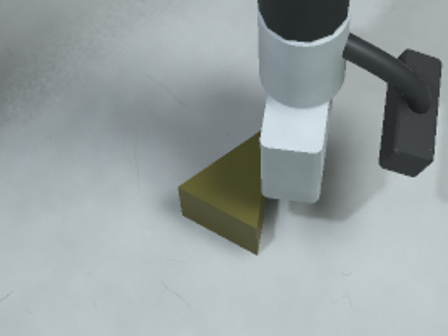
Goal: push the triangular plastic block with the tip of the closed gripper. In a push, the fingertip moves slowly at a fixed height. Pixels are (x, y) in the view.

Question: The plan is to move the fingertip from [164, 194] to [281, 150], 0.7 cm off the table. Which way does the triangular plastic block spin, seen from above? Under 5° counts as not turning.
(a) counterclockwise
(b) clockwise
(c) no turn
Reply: b
